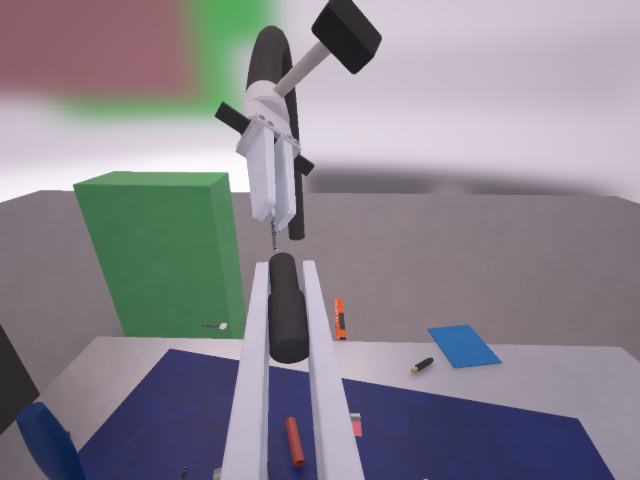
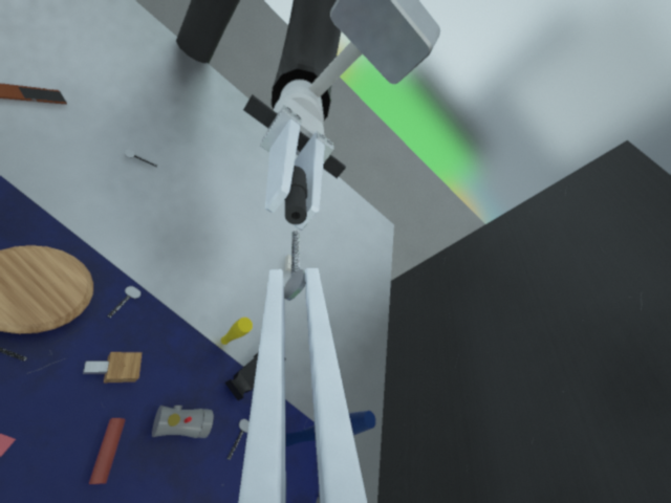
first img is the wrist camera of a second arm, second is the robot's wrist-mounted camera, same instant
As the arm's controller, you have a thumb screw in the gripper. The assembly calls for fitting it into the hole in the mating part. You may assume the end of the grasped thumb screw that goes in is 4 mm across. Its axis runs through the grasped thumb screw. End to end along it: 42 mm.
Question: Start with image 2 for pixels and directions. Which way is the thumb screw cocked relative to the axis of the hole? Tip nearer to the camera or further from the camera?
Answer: Nearer
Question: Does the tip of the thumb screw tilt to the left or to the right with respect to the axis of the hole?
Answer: Right
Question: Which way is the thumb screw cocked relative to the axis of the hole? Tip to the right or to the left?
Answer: Right
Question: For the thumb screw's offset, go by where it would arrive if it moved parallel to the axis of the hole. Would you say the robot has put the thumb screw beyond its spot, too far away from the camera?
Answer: Yes
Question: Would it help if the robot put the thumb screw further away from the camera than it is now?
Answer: No
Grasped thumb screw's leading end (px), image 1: (277, 253)
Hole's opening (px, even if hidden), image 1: (282, 262)
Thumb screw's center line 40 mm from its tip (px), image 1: (272, 214)
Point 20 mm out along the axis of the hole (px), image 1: (279, 237)
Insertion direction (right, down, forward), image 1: [0.16, 0.61, -0.78]
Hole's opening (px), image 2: (295, 215)
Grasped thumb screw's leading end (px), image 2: (295, 232)
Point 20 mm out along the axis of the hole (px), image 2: (296, 237)
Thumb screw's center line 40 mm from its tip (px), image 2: (295, 291)
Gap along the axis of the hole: 10.9 mm
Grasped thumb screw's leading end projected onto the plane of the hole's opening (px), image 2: (295, 221)
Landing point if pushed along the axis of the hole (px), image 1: (278, 267)
